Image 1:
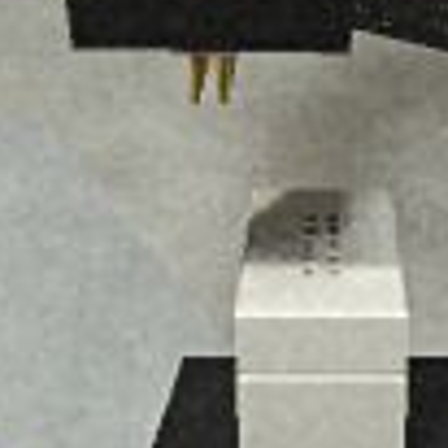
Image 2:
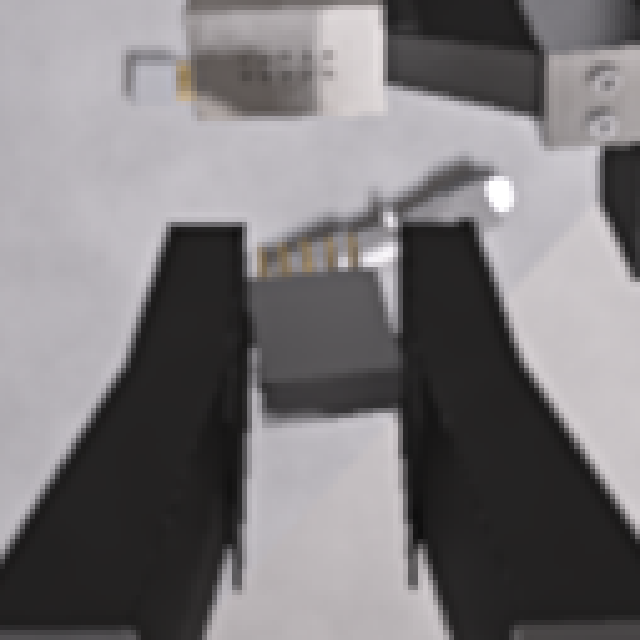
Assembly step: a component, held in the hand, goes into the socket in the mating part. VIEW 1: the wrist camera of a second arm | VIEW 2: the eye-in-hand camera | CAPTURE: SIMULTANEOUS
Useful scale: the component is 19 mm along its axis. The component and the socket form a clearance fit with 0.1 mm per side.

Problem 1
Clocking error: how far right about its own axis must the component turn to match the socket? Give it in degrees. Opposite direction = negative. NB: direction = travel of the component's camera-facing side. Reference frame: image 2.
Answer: -2
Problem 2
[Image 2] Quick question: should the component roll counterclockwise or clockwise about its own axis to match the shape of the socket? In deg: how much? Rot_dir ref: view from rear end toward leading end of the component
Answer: 2° counterclockwise
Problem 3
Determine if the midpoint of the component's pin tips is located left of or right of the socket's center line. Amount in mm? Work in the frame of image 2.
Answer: 3 mm right
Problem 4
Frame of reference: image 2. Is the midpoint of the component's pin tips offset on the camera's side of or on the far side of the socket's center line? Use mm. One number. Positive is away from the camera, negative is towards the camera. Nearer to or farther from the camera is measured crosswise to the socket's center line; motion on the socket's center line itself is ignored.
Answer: 10
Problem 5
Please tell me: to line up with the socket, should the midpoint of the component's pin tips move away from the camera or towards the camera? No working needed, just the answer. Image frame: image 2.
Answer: Towards
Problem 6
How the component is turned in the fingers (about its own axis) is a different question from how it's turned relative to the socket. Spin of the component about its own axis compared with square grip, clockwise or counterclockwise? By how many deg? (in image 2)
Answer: 0°
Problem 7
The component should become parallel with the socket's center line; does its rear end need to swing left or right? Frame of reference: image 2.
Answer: Left
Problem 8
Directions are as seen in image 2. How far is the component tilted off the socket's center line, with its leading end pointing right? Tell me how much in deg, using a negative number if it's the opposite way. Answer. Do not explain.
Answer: -8
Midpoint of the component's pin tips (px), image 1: (217, 73)
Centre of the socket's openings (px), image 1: (321, 243)
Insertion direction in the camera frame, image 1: [0.00, 0.95, 0.32]
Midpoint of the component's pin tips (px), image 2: (305, 251)
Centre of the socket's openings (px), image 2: (286, 66)
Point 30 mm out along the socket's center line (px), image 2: (279, 247)
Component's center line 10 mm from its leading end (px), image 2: (318, 322)
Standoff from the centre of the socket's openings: 20 mm
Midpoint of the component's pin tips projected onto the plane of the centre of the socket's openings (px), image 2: (306, 131)
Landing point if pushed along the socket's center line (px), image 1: (223, 253)
